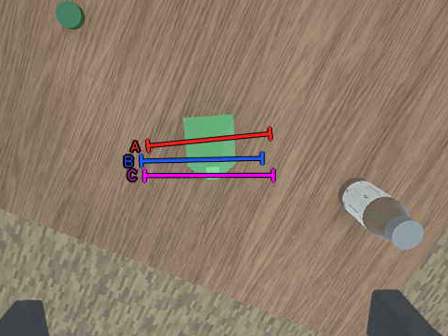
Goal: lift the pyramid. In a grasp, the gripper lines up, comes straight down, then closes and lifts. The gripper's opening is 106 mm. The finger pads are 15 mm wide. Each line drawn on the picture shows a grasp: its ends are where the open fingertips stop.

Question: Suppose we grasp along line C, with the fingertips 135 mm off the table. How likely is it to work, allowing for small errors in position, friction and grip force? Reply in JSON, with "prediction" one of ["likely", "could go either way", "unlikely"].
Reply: {"prediction": "likely"}
